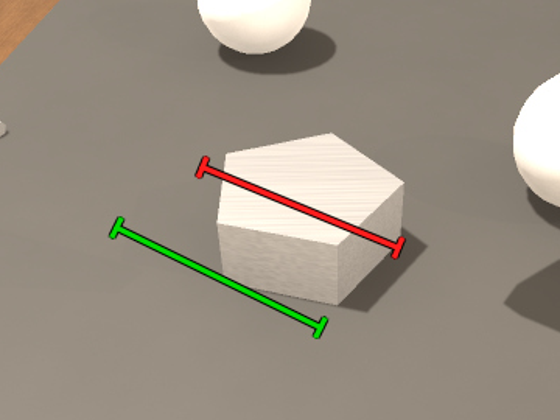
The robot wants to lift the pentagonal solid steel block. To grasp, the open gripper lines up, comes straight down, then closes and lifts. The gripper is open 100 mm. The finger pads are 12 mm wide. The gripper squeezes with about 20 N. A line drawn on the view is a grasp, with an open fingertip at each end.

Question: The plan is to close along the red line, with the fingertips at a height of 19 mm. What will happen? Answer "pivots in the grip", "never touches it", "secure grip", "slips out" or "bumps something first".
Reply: secure grip
